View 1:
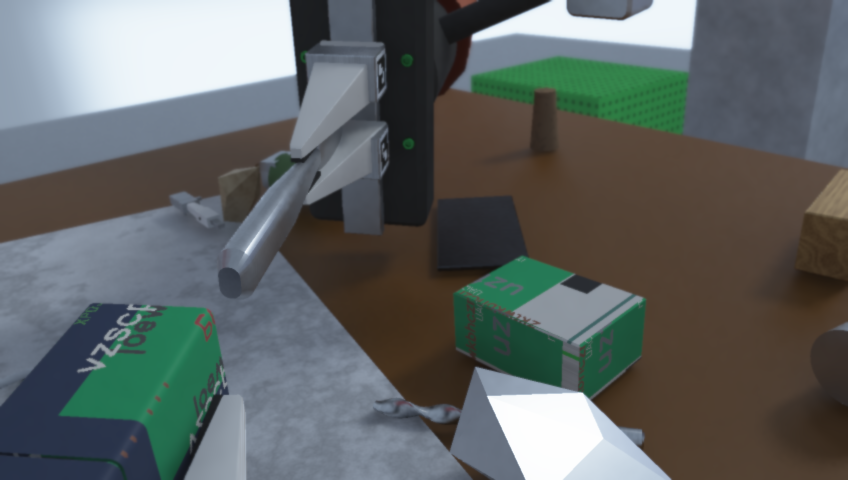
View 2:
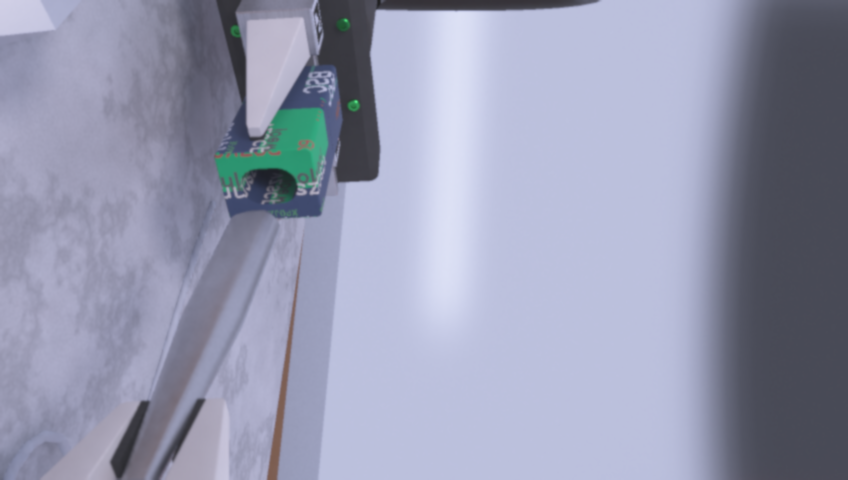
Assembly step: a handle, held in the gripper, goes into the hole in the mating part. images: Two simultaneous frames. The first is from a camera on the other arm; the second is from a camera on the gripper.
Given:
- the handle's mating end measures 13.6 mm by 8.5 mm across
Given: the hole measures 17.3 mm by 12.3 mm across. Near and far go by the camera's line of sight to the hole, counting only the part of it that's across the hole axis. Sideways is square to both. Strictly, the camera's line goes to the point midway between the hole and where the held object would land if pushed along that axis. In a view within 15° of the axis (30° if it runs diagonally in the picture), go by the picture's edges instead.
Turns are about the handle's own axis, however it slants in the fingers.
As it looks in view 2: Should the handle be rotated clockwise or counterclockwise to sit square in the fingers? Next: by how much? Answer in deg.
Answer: clockwise, 3°
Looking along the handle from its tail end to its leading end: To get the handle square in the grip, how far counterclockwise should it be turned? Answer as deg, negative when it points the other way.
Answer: -3
